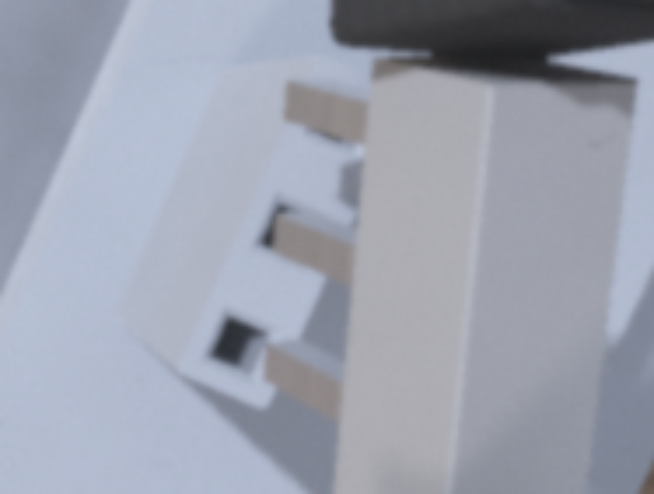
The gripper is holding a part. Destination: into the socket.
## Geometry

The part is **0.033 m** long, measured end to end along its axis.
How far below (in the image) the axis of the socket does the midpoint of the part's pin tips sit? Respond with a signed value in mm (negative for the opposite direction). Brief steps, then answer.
Leading end at (291, 232), socket at (292, 233)
Gap along the axis ≈ 12.2 mm
Pushed straight in, it lands at (262, 223)
Its miss has a component of 9.5 px up in the image
Scale that way ≈ 10.34 px/mm
Offset = 9.5 / 10.34 = 0.9 mm
Answer: -0.9
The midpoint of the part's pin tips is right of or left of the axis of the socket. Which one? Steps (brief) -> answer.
Leading end at (291, 232), socket at (292, 233)
Gap along the axis ≈ 12.2 mm
Pushed straight in, it lands at (262, 223)
Its miss has a component of 30.4 px left
Scale that way ≈ 10.34 px/mm
Offset = 30.4 / 10.34 = 2.9 mm
Answer: left
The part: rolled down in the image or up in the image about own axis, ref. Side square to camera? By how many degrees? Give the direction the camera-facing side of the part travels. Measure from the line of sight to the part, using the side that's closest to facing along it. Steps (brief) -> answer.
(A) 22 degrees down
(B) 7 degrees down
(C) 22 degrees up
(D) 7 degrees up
Across its leading end, its midline runs from (280, 378) to (304, 79)
Square to the camera, that would run from (230, 372) to (354, 89)
So it's rolled about 22° down in the image
Answer: A
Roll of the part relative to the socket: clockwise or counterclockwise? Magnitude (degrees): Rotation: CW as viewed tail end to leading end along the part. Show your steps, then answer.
Across its leading end, its midline runs from (280, 378) to (304, 79)
Matched to the socket, that would run from (227, 371) to (357, 90)
So it's rolled about 24° counterclockwise
Answer: counterclockwise, 24 degrees
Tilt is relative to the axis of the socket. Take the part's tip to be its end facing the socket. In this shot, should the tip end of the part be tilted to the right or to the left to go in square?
It should be tilted to the right.
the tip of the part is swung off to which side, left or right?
left
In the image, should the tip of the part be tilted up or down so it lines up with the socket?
down
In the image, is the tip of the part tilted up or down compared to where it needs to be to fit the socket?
up
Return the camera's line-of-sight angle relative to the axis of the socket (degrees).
14 degrees
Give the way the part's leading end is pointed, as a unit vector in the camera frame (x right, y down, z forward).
[-0.33, -0.24, 0.91]
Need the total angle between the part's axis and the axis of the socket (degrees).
22 degrees
